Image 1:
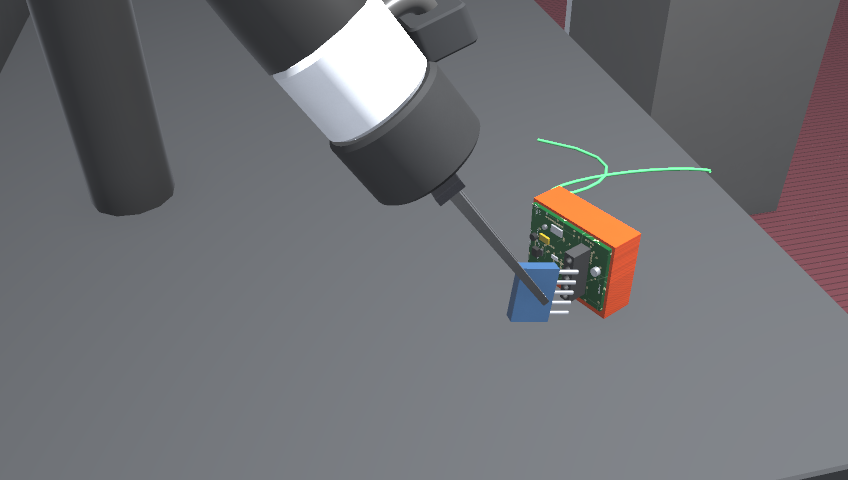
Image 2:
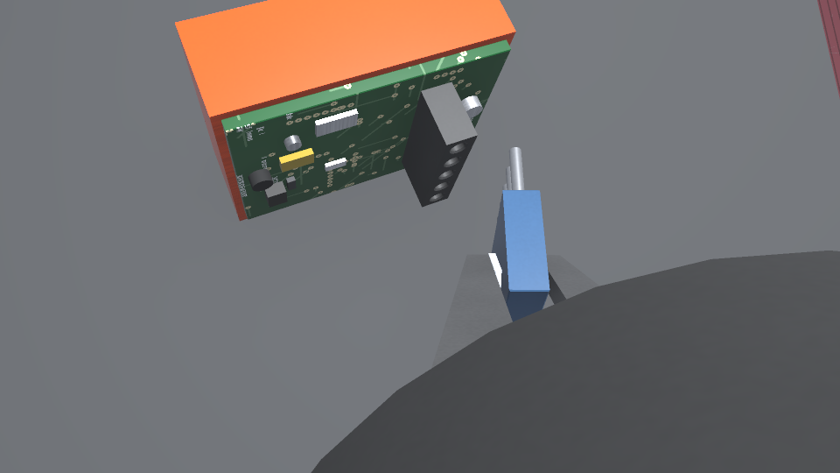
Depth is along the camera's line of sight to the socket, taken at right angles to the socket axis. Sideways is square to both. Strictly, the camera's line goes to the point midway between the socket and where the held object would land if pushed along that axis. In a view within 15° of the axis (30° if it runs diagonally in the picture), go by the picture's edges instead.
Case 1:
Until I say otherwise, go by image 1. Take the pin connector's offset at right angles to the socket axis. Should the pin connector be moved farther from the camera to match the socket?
Yes
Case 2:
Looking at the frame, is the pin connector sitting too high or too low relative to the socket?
Too low
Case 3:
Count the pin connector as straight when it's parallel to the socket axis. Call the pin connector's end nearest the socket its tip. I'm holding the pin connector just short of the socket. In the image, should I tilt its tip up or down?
Up
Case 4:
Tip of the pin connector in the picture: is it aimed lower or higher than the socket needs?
lower
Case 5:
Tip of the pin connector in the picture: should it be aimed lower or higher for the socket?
higher
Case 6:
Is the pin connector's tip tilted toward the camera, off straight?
Yes.
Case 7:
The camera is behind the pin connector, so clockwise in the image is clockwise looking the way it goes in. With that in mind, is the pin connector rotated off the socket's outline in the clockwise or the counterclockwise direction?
It's rotated off in the counterclockwise direction.
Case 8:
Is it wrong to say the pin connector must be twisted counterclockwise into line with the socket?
Yes
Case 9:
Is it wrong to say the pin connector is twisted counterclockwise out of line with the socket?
No
